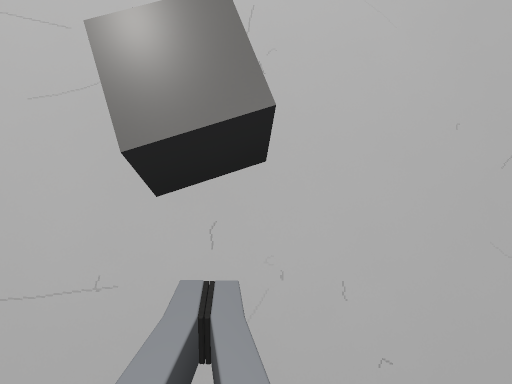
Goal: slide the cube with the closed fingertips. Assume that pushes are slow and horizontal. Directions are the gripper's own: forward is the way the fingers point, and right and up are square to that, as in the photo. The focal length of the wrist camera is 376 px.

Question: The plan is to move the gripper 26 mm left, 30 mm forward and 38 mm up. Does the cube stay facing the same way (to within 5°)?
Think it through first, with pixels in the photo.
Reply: The push goes from [209, 302] to [142, 159].
In the photo, it goes mostly up.
The center of mass is at [187, 100]. Projected to the push's height, it's at [192, 120].
The push's line passes left of the center of mass.
Pushing up, left of the center of mass, turns it clockwise.
Answer: No.
